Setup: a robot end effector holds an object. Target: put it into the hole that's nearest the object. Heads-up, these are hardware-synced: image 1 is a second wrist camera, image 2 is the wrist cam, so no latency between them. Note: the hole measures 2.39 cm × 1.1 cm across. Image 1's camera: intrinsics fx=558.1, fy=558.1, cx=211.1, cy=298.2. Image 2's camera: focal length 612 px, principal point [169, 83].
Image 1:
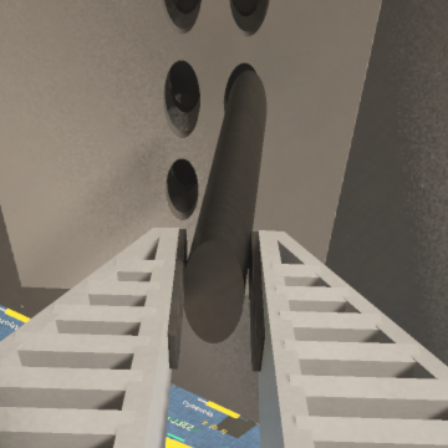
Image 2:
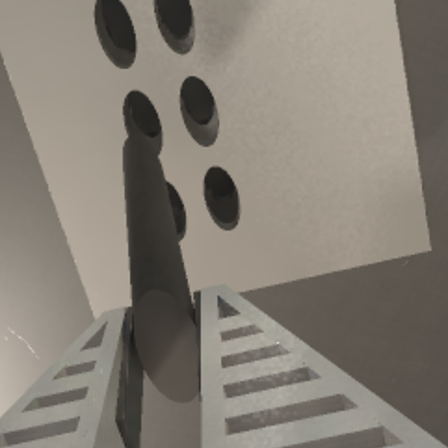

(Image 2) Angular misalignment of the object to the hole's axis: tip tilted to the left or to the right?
left

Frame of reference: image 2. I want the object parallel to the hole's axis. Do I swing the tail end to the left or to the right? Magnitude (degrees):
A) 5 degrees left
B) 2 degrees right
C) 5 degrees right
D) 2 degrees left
A

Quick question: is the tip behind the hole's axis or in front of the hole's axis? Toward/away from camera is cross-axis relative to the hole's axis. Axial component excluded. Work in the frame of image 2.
behind

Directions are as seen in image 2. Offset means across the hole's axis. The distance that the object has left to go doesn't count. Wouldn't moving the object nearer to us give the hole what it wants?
Yes

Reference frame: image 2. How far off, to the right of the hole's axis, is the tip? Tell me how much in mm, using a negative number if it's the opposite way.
1.6

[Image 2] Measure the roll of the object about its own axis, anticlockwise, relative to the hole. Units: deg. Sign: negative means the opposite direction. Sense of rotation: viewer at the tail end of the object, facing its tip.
1

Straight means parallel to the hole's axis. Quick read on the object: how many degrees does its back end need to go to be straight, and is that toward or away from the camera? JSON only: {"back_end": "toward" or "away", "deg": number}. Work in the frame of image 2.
{"back_end": "away", "deg": 2}

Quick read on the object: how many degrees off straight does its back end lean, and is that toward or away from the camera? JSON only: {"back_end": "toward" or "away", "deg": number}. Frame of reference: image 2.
{"back_end": "toward", "deg": 2}
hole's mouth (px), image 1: [242, 103]
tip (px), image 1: [246, 115]
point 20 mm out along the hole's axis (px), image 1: [243, 133]
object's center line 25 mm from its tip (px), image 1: [238, 161]
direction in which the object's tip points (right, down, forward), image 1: [0.12, -0.67, 0.73]
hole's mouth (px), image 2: [143, 125]
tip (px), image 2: [144, 171]
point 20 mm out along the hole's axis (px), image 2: [140, 152]
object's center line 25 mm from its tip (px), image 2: [150, 214]
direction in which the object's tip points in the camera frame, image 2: [-0.10, -0.27, 0.96]
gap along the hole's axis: 20.9 mm
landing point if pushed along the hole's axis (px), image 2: [146, 142]
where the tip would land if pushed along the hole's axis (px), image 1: [244, 84]
